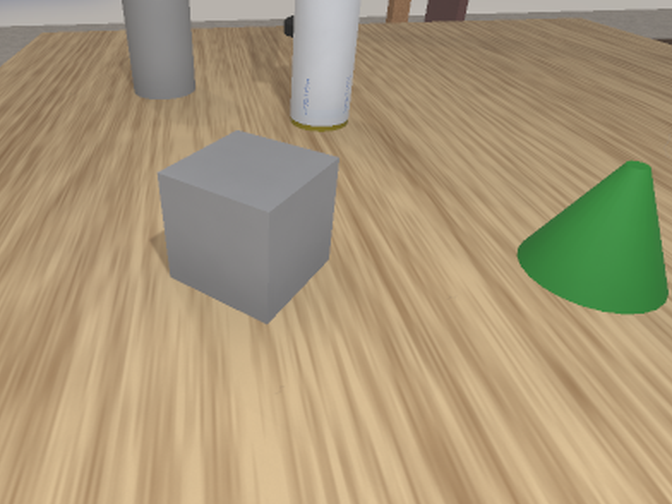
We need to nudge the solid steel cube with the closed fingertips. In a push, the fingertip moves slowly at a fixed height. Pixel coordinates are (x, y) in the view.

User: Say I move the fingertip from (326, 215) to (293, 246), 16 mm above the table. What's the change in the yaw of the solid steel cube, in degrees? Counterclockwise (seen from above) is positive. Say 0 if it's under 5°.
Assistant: -17
